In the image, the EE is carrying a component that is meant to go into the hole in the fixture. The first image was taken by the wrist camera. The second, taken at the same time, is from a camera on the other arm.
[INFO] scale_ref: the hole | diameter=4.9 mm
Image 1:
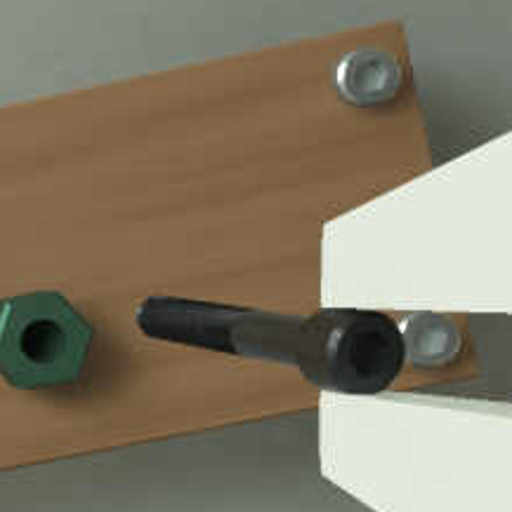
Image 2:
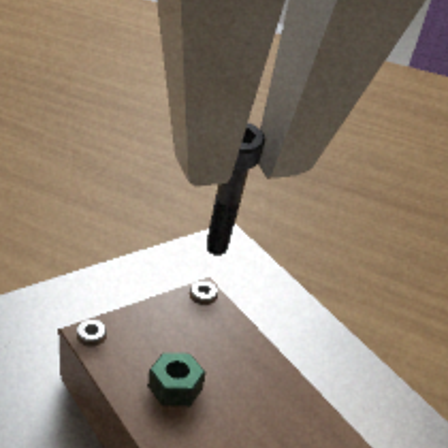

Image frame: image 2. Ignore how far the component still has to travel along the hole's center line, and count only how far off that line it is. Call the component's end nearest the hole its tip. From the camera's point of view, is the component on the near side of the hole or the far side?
The far side.
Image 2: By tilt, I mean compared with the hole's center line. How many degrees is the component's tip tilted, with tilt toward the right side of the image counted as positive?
-2°
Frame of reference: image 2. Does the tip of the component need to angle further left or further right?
Further right
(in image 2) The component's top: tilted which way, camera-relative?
Toward the camera.
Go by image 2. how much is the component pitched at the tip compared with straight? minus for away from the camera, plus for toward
-13°
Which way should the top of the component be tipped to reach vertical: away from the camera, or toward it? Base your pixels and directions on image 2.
away
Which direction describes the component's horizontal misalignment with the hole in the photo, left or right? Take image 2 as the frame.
Right
